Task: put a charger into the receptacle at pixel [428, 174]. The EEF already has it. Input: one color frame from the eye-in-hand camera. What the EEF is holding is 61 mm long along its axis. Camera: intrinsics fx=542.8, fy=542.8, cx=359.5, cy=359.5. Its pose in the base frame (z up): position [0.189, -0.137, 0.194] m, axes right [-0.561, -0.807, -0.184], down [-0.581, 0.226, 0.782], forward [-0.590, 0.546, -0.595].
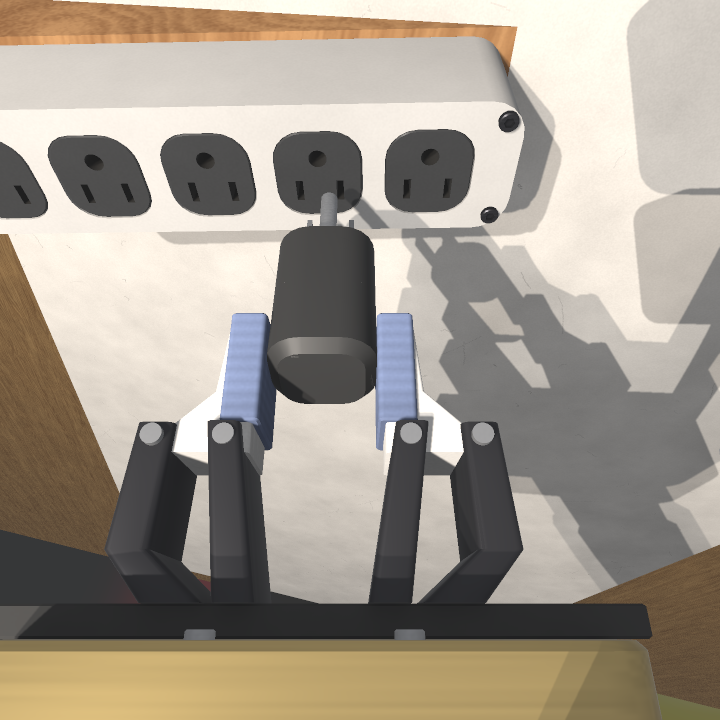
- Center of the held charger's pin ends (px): (330, 214)
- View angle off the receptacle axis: 34°
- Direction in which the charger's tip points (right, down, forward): [0.00, -0.81, 0.59]
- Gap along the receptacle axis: 11.3 mm
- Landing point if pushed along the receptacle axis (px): (331, 191)
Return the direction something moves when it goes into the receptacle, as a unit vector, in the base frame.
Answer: [0.10, 0.15, -0.98]
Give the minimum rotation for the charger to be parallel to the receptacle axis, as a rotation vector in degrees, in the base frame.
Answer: [1, 1, 0]
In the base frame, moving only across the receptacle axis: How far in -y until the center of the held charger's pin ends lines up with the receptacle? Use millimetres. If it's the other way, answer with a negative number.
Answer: 27.9
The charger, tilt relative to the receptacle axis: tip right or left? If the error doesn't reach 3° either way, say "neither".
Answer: neither
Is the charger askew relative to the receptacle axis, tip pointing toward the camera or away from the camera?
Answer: Toward
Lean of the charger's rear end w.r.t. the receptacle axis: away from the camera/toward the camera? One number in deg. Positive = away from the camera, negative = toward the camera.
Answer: 2
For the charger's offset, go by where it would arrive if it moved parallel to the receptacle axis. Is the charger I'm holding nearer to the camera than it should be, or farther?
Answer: It's farther than it should be.
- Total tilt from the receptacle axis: 2°
